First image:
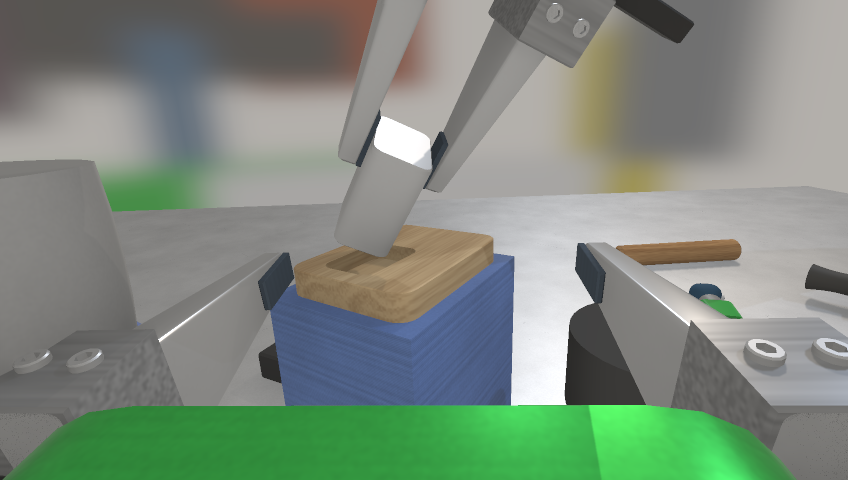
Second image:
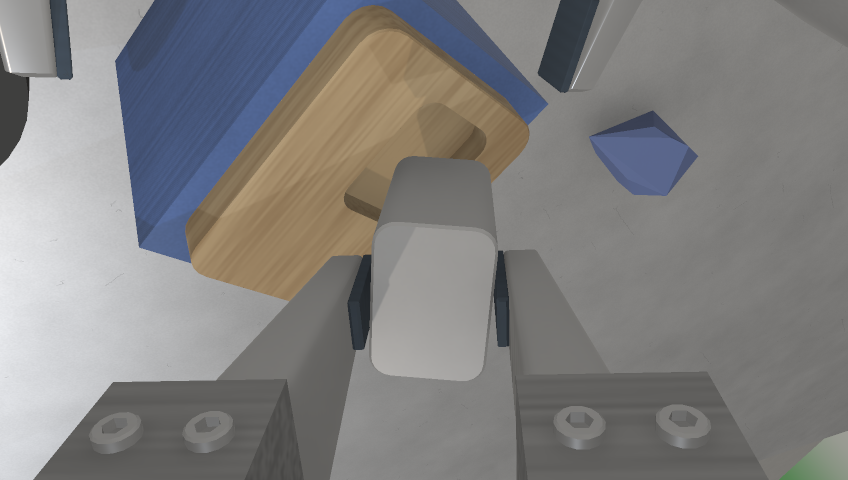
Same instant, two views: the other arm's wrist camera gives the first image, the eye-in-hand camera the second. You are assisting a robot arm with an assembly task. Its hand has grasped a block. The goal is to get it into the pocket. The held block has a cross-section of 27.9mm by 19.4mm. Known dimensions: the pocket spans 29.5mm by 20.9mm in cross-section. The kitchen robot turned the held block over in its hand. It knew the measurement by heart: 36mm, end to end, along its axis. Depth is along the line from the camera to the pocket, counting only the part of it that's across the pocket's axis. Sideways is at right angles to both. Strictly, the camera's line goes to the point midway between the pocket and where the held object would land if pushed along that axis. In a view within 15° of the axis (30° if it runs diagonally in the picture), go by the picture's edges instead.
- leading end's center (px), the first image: (364, 227)
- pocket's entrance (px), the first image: (372, 257)
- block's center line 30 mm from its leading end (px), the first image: (396, 157)
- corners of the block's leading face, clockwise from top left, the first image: (344, 198), (389, 215), (385, 259), (333, 241)
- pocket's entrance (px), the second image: (416, 170)
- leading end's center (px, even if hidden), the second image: (439, 222)
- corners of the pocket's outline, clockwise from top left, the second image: (429, 94), (494, 139), (404, 233), (334, 202)
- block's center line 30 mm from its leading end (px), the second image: (432, 289)
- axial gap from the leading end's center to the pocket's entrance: 9 mm
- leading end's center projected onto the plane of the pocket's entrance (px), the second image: (423, 194)
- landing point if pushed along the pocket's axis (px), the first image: (366, 251)

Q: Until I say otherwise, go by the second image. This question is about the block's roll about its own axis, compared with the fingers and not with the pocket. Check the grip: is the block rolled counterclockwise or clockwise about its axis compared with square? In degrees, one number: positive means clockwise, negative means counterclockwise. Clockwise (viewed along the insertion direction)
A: +7

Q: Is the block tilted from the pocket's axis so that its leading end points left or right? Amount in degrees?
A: right, 12°

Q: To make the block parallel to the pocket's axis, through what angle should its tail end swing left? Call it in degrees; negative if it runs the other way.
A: -12

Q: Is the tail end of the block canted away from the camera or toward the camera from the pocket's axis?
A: toward

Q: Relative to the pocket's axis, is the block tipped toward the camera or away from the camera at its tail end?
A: toward

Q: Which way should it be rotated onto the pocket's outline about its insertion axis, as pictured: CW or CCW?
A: CW

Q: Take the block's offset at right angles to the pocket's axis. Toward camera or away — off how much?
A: 7 mm away from the camera.

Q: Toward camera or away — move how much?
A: 7 mm toward the camera.

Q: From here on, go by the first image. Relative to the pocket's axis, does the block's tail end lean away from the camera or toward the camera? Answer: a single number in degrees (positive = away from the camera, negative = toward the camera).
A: -24

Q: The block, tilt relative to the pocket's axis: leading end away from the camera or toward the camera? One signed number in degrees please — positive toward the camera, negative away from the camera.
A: -24
